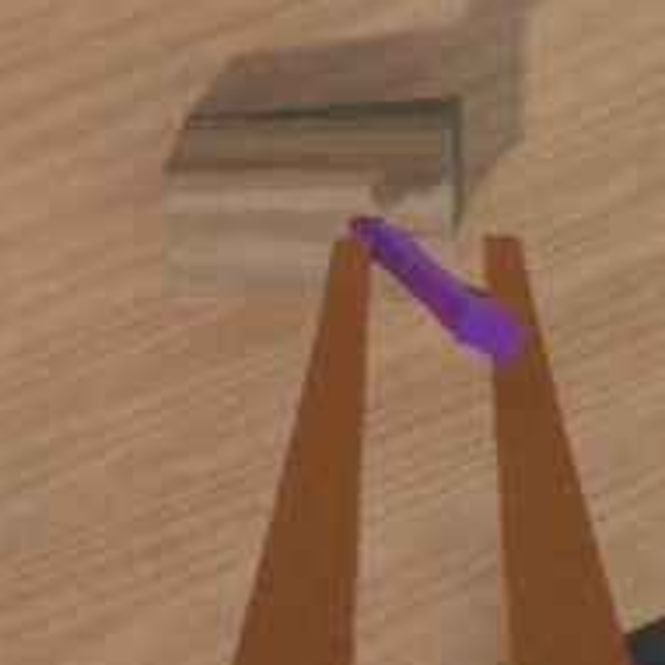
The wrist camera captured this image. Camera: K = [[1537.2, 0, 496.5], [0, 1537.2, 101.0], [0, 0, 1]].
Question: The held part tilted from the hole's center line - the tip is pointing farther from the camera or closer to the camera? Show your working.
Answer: Tip at (366, 227)
30 mm back along its center line: (440, 291)
If it were straight, that would be at (358, 343)
The difference has a component of 47.9 px closer to the camera
At about 7.66 px/mm, that's 47.9 / 7.66 = 6.3 mm
Its tail end leans asin(6.3 / 30) = 12° that way, so its tip points farther from the camera
Final answer: farther
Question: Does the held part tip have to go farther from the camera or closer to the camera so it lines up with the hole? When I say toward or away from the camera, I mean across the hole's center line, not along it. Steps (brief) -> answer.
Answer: Tip at (366, 227), hole at (367, 227)
Gap along the axis ≈ 4.6 mm
Pushed straight in, it lands at (368, 212)
Its miss has a component of 15.1 px closer to the camera
Scale that way ≈ 6.63 px/mm
Offset = 15.1 / 6.63 = 2.3 mm
Final answer: farther
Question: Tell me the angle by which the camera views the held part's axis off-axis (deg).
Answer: 22 degrees
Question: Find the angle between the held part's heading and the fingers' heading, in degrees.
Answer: 28 degrees
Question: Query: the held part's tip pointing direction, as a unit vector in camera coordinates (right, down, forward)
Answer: [-0.36, -0.17, 0.92]
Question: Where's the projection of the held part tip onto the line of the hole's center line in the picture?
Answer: (366, 242)
